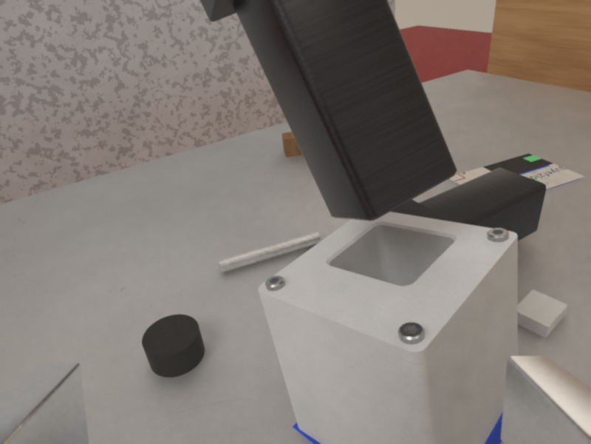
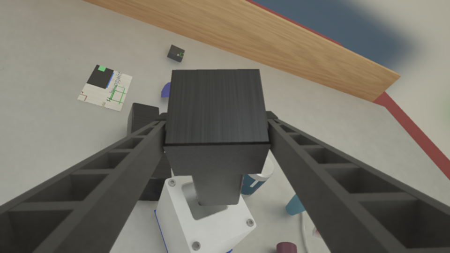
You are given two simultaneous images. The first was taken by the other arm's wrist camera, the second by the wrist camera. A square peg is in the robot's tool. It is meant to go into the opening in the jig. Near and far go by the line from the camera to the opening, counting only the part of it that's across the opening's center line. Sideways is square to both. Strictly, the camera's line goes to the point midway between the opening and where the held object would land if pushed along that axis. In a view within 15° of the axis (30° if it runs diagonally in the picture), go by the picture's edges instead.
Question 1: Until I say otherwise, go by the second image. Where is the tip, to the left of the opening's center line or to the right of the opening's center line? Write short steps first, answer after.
Tip at (218, 186), opening at (204, 196)
Gap along the axis ≈ 22.7 mm
Pushed straight in, it lands at (210, 197)
Its miss has a component of 5.8 px right
Scale that way ≈ 1.09 px/mm
Offset = 5.8 / 1.09 = 5.3 mm
Answer: right
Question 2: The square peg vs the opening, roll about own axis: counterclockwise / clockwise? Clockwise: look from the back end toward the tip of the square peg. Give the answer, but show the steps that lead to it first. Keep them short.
Across its tip, its midline runs from (199, 186) to (236, 185)
Matched to the opening, that would run from (201, 193) to (234, 178)
So it's rolled about 24° clockwise
Answer: clockwise
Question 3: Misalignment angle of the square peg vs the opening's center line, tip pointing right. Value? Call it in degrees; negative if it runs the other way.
+12
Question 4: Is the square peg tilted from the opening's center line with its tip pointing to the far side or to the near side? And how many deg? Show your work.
Tip at (218, 186)
50 mm back along its center line: (217, 159)
If it were straight, that would be at (238, 153)
The difference has a component of 14.5 px to the near side
At about 1.09 px/mm, that's 14.5 / 1.09 = 13.3 mm
Its back end leans asin(13.3 / 50) = 15° that way, so its tip points to the far side
Answer: far side, 15 degrees
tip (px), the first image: (391, 197)
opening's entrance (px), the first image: (390, 249)
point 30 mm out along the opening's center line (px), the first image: (379, 172)
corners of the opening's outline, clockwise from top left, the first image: (325, 262), (377, 221), (457, 236), (407, 286)
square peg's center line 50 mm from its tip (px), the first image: (328, 54)
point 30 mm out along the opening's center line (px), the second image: (214, 180)
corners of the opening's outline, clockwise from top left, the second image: (180, 185), (213, 176), (228, 207), (194, 220)
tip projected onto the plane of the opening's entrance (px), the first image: (398, 256)
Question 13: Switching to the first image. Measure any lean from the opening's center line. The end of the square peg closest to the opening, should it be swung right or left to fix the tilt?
It should be swung left.
